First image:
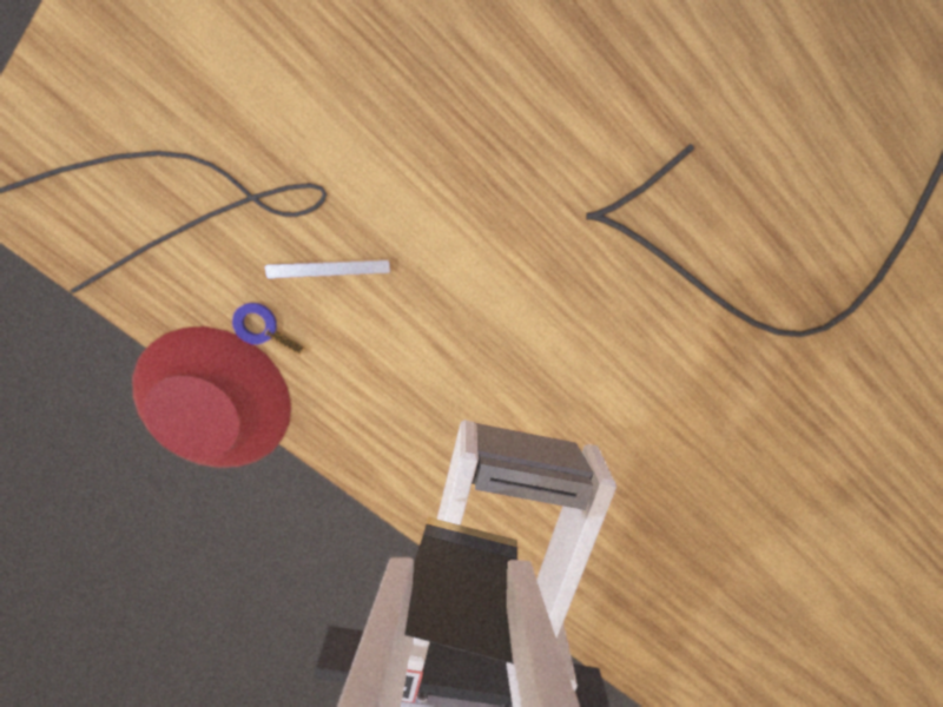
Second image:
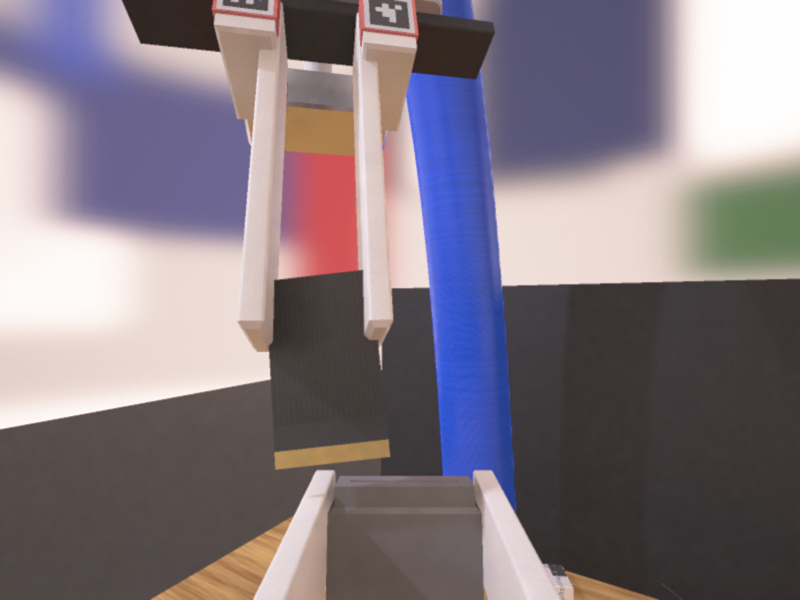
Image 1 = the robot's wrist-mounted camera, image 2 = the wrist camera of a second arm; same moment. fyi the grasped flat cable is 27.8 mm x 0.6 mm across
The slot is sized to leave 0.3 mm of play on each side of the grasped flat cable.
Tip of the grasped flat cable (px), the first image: [472, 528]
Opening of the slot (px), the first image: [534, 487]
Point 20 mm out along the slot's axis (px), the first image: [545, 525]
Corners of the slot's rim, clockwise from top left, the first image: [491, 477], [578, 494], [577, 497], [490, 481]
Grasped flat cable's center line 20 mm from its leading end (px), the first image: [467, 569]
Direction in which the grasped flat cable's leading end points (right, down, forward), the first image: [0.07, -0.18, 0.98]
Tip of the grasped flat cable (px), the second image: [332, 462]
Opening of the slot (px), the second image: [404, 481]
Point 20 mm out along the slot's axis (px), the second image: [404, 405]
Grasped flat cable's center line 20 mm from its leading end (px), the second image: [326, 379]
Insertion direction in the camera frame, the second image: [0.00, 0.99, -0.12]
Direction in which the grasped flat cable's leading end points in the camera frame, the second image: [0.11, 0.98, -0.17]
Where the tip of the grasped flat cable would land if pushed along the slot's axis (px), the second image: [332, 498]
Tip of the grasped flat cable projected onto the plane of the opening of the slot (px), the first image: [471, 513]

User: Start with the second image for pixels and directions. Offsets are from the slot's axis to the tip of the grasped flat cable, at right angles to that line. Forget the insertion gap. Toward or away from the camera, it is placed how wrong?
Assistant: Too much toward the camera

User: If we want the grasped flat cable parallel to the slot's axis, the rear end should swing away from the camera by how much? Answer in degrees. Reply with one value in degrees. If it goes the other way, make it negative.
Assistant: -3

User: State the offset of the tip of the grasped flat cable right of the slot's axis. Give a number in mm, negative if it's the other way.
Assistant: -18.3

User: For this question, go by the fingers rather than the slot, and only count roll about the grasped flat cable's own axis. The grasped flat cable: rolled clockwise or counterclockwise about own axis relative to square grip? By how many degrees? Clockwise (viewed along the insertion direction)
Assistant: 12° clockwise

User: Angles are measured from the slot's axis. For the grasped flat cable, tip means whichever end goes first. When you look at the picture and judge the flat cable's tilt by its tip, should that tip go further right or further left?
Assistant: The tip should go further left.

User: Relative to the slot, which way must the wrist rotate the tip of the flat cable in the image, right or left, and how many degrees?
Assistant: Left, 6 degrees
